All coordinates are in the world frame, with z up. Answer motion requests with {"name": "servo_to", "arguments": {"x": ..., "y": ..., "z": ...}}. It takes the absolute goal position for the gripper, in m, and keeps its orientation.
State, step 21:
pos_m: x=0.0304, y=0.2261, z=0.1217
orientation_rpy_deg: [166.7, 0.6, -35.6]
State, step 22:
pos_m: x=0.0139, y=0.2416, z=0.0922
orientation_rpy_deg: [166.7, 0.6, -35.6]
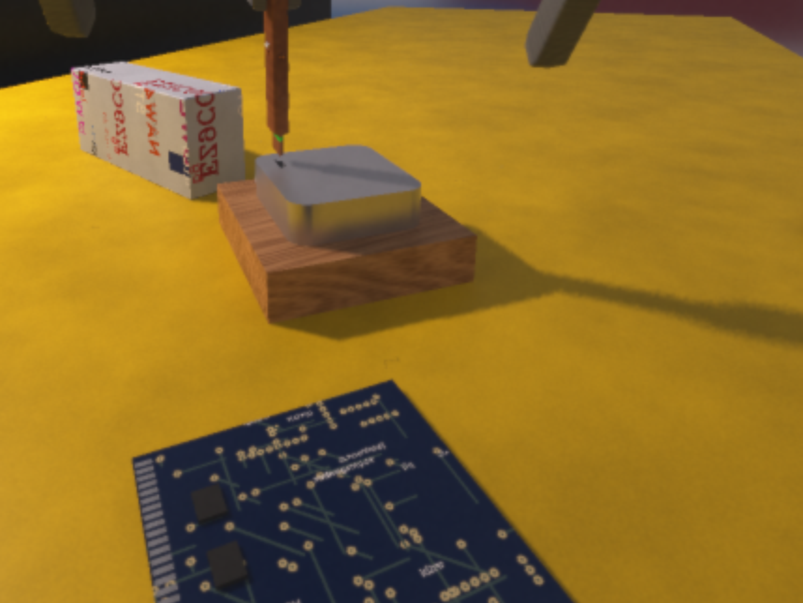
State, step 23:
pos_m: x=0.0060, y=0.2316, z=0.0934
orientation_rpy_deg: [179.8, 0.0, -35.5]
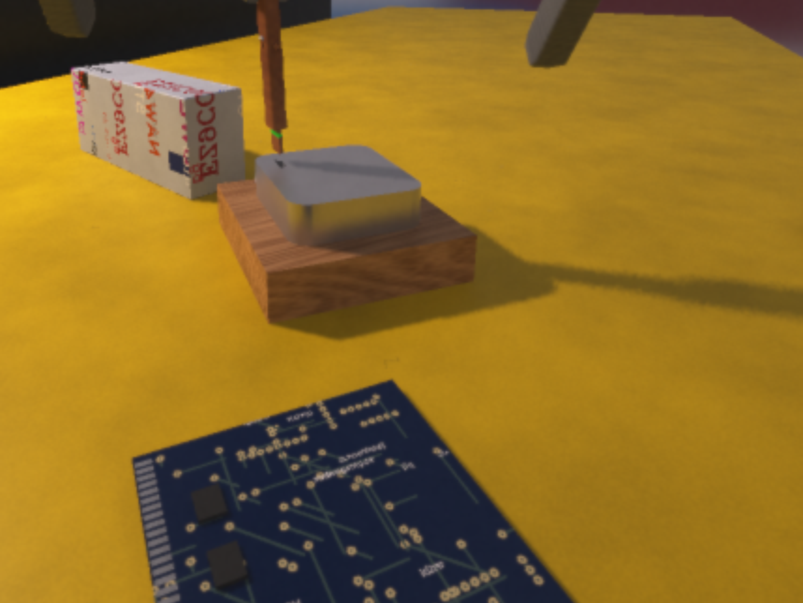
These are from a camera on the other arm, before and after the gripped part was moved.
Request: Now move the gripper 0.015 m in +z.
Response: {"name": "servo_to", "arguments": {"x": 0.0060, "y": 0.2316, "z": 0.1084}}
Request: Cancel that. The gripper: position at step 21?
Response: x=0.0304, y=0.2261, z=0.1217
